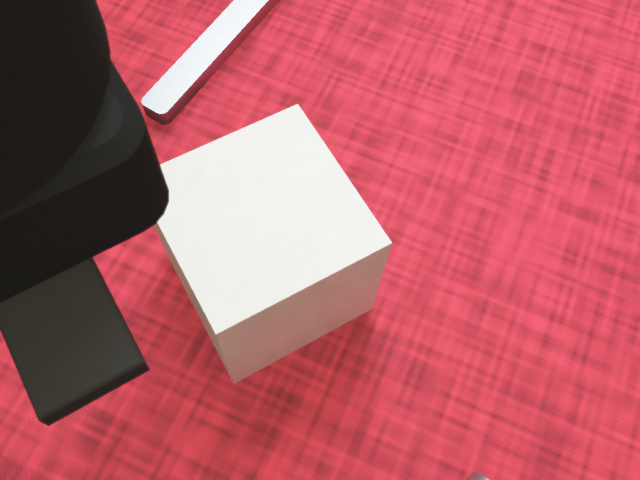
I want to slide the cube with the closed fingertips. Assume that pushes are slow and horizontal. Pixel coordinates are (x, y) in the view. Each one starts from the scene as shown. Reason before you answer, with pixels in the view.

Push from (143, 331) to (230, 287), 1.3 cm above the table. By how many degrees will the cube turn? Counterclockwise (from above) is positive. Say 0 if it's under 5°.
Center of mass: (264, 249)
The line of the push goes through the center of mass.
That leaves almost no lever to turn it.
Answer: 0

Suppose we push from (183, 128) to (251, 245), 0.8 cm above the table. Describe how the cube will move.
Center of mass: (264, 249)
The line of the push goes through the center of mass.
That leaves almost no lever to turn it.
Answer: It slides along with almost no turn.

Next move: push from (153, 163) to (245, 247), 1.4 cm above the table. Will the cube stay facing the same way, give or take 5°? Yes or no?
Center of mass: (264, 249)
The line of the push goes through the center of mass.
That leaves almost no lever to turn it.
Answer: Yes

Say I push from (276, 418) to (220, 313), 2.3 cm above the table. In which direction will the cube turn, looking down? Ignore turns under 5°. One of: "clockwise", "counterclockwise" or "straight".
Center of mass: (264, 249)
Looking along the push, its line passes 2.5 cm left of the center of mass.
Pushing on the left turns it clockwise.
Answer: clockwise

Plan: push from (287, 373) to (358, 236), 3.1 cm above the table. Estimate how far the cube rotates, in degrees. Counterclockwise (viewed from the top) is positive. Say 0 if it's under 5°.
Center of mass: (264, 249)
Looking along the push, its line passes 2.9 cm right of the center of mass.
Pushing on the right turns it counterclockwise.
Answer: 27

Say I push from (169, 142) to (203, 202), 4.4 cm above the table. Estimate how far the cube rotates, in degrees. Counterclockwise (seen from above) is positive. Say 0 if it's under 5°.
Center of mass: (264, 249)
Looking along the push, its line passes 1.3 cm right of the center of mass.
Pushing on the right turns it counterclockwise.
Answer: 9
